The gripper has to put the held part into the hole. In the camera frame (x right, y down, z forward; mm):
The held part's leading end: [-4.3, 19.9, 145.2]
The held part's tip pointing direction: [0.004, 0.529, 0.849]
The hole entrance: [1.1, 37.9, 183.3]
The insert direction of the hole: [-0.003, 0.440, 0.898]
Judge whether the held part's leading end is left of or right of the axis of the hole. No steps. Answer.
left
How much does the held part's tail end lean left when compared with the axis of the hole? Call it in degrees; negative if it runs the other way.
+0.4
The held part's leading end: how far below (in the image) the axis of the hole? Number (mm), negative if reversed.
+0.6
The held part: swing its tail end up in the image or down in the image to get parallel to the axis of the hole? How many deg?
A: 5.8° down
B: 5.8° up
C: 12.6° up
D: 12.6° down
A
